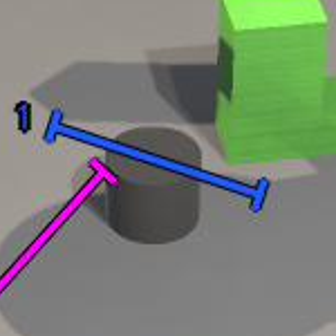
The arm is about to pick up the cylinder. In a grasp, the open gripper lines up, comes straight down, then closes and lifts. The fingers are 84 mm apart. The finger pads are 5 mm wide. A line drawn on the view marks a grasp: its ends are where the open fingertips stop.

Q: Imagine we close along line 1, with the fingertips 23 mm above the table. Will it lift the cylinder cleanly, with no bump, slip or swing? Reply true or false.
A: true
